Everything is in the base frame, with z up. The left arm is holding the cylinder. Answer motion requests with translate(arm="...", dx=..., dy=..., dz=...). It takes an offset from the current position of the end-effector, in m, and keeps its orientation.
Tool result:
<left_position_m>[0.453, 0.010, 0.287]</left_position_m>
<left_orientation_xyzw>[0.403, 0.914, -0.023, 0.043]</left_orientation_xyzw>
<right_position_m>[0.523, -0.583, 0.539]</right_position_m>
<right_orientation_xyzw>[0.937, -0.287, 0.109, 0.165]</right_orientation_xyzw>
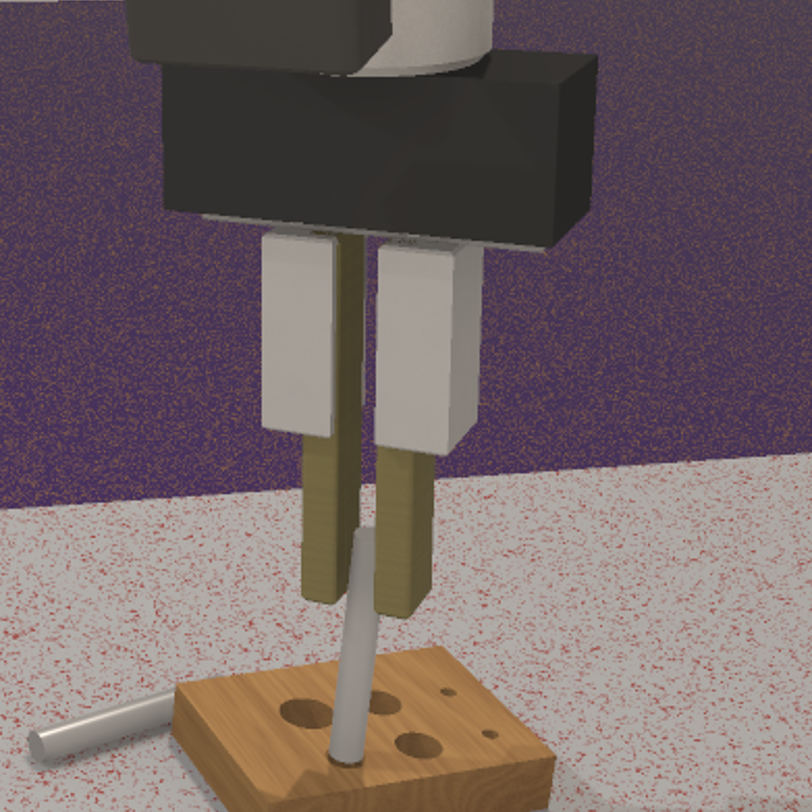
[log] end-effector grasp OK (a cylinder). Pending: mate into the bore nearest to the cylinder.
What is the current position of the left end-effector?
[0.453, 0.010, 0.287]

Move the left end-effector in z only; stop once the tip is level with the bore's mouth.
translate(arm="left", dx=0.000, dy=0.000, dz=-0.001)

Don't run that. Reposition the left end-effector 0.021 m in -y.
translate(arm="left", dx=0.000, dy=-0.021, dz=0.000)
